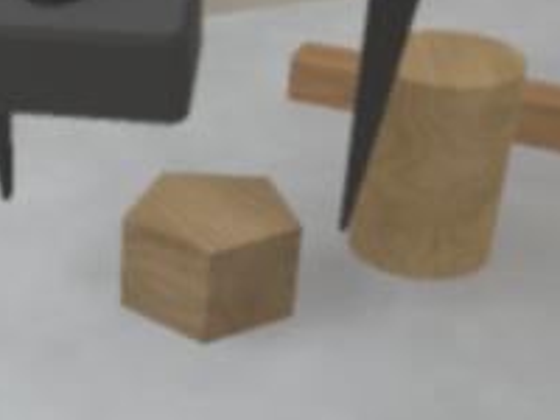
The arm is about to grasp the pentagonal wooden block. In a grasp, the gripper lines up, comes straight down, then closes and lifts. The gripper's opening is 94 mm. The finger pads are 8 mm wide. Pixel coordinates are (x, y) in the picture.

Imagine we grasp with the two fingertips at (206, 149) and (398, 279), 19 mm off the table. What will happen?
The fingers miss it, and close on air.
